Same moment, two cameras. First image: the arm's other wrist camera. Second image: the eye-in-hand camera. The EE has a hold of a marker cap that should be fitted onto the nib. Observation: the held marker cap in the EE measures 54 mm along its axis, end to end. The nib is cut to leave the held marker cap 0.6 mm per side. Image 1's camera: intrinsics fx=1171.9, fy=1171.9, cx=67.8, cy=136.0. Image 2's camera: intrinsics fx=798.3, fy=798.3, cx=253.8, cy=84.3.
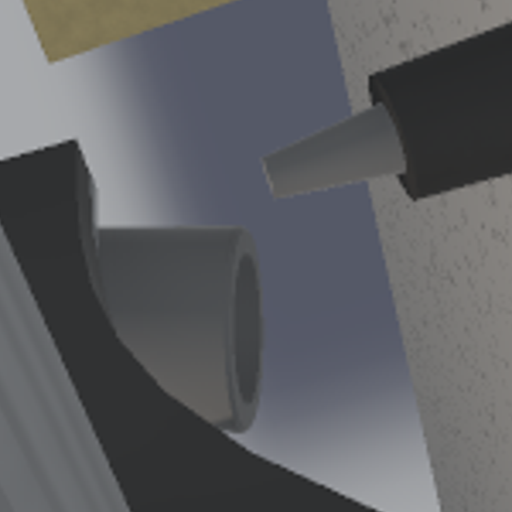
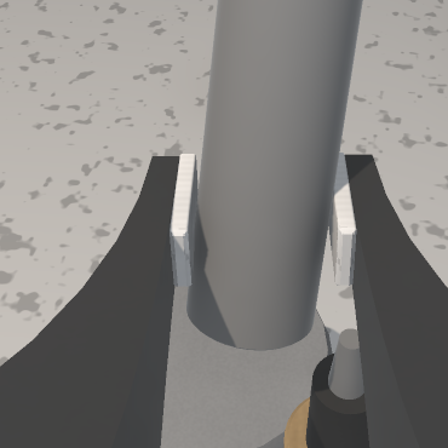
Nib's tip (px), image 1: (268, 178)
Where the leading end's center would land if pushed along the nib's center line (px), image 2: (250, 337)
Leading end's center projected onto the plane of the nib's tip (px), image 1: (307, 309)
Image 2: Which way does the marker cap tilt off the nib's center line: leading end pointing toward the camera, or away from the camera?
Toward
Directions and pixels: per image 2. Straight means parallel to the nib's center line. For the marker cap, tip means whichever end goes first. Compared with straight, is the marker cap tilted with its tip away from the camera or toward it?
It's tilted with its tip toward the camera.
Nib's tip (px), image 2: (351, 338)
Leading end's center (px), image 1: (247, 327)
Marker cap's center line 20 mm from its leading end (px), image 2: (270, 155)
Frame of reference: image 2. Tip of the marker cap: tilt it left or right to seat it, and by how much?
Right by 6°
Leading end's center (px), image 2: (249, 313)
